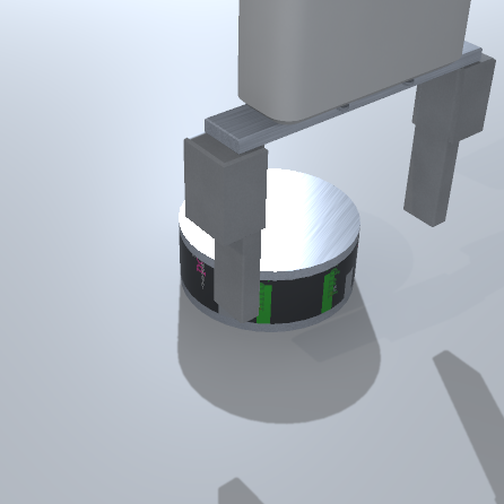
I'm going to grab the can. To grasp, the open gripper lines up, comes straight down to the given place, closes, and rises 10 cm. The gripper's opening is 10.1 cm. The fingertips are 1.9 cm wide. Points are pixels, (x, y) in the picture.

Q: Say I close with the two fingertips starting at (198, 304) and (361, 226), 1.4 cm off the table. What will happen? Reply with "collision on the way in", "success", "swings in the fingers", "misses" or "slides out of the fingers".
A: success
